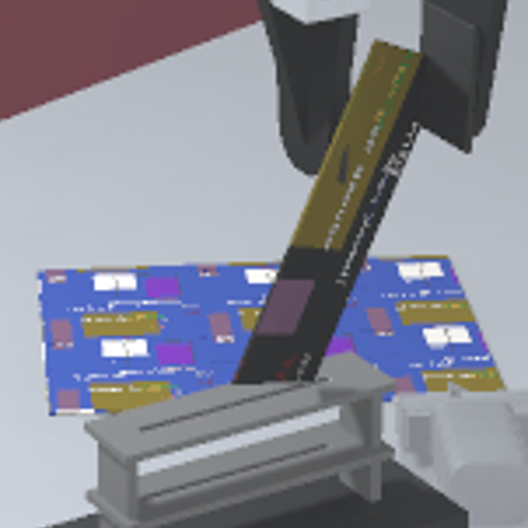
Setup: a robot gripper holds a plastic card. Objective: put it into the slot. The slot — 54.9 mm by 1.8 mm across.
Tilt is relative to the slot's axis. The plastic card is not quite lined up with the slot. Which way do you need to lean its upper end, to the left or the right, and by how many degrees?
To the left, 22°
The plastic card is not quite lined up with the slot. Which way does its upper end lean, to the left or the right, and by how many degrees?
To the right, 22°
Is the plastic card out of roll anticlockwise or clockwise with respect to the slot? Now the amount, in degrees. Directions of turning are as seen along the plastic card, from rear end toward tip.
32° anticlockwise
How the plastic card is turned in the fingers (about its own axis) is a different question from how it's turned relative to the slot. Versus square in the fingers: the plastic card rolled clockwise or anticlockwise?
anticlockwise
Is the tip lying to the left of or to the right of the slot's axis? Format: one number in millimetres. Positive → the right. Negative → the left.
+9
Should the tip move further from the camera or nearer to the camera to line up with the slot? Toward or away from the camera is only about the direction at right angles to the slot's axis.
further
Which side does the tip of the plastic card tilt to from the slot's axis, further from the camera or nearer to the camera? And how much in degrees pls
16° nearer
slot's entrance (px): [236, 403]
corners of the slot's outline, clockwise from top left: [139, 427], [325, 377], [329, 379], [143, 430]
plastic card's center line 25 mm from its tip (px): [313, 287]
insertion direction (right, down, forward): [0.02, 0.92, 0.39]
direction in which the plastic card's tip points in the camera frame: [-0.37, 0.92, 0.13]
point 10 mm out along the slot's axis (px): [236, 366]
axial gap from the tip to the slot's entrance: 12 mm
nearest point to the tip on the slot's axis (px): [236, 358]
